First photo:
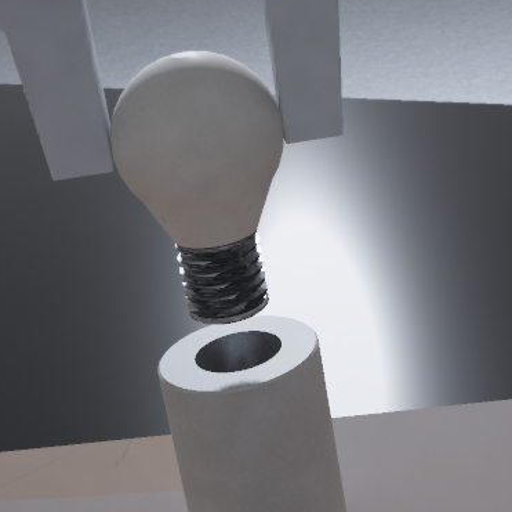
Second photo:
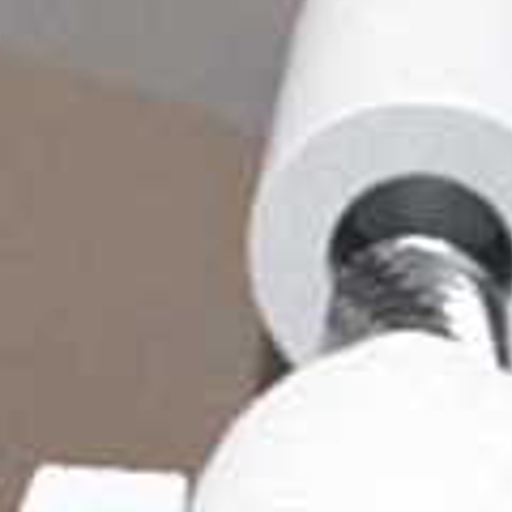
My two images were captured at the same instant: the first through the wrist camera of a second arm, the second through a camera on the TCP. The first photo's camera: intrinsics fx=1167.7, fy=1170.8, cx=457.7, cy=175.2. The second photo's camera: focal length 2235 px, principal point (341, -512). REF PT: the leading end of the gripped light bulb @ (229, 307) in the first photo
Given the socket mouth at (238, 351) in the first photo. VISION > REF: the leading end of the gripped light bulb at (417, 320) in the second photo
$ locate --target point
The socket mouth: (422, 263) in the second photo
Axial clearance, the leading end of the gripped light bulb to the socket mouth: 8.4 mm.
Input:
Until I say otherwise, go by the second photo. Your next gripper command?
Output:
It's lined up and straight, so push it straight in.
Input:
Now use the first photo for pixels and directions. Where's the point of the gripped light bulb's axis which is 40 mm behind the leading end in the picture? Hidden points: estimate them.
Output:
(188, 79)
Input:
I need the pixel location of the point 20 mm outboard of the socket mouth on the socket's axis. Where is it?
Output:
(218, 244)
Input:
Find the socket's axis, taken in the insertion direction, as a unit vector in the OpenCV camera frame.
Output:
[0.11, 0.94, 0.33]
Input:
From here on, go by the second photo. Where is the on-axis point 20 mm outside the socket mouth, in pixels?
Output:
(411, 407)
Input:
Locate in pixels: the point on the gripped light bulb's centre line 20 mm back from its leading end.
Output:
(407, 480)
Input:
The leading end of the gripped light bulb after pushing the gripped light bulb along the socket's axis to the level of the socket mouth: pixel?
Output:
(421, 264)
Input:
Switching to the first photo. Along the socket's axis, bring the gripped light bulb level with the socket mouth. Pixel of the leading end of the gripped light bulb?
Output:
(238, 351)
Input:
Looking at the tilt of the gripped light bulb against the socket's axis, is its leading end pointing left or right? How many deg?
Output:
left, 0.3°
